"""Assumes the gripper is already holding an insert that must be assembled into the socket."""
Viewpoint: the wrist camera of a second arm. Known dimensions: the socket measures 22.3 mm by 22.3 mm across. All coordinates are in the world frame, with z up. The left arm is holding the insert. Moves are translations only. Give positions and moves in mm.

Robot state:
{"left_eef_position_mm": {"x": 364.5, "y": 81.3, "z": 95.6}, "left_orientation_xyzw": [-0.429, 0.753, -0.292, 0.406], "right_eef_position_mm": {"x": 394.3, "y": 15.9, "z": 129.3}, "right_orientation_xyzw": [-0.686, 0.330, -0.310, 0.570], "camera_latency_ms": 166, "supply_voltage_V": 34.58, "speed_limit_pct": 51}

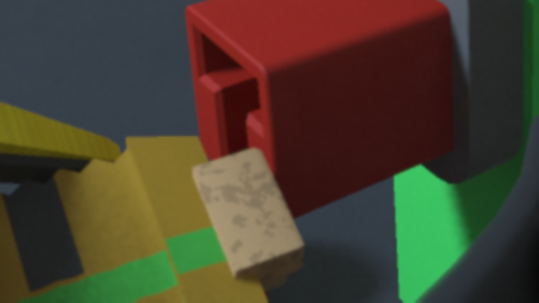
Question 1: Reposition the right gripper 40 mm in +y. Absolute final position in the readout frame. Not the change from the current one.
{"x": 394.3, "y": 55.9, "z": 129.3}
